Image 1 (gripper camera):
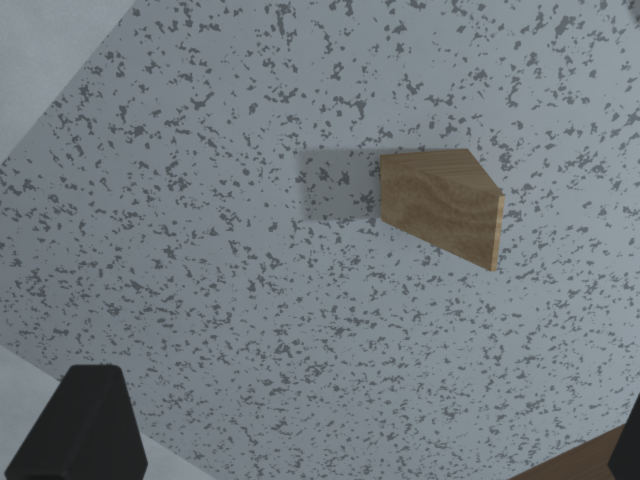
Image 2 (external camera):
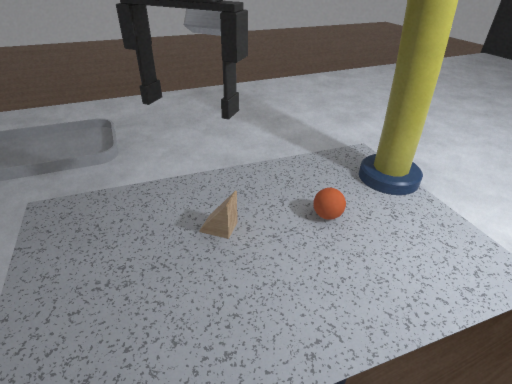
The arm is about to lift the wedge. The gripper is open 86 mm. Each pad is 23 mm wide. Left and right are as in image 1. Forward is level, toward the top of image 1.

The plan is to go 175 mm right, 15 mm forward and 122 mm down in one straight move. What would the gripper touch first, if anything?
Nothing
